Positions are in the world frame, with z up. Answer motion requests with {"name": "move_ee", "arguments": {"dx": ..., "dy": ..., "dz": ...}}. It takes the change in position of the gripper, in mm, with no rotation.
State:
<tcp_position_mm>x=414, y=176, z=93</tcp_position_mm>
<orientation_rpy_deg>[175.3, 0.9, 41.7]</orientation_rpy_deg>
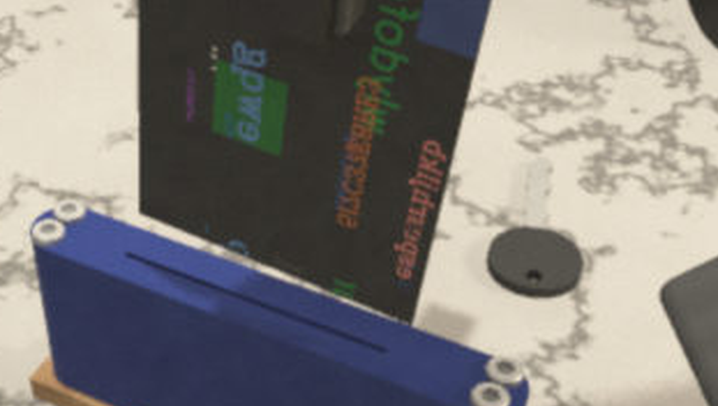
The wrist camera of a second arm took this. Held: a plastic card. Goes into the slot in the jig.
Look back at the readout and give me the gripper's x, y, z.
x=414, y=176, z=93
